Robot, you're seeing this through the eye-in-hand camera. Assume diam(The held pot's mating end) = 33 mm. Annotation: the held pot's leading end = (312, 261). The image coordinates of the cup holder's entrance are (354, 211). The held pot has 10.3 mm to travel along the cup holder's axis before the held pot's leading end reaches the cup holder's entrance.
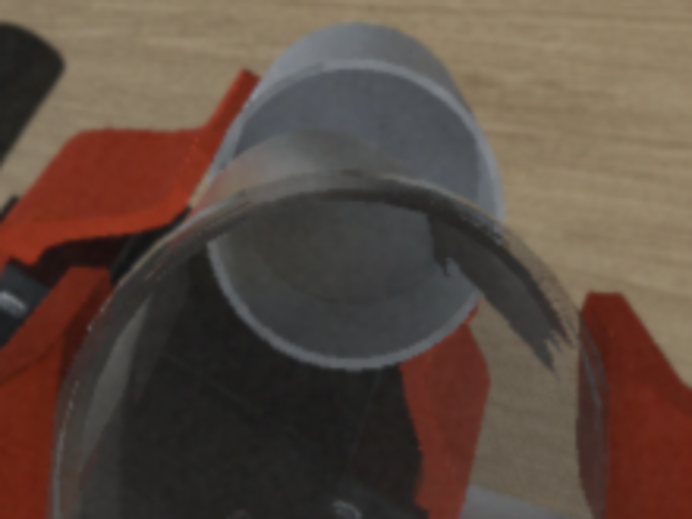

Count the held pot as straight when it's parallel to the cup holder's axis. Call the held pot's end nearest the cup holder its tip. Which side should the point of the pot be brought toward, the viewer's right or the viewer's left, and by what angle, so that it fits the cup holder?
The viewer's right, 6°
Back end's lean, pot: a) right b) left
a
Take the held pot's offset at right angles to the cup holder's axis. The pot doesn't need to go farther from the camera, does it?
No, it doesn't.
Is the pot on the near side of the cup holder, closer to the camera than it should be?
No
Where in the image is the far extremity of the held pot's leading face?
(299, 396)
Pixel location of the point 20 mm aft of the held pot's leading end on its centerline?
(321, 330)
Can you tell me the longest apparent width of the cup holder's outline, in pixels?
290
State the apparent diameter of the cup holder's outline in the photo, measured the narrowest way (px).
279
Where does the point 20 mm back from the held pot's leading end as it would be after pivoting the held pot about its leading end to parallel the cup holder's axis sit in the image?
(301, 332)
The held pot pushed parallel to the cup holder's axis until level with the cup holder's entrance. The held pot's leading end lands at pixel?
(317, 233)
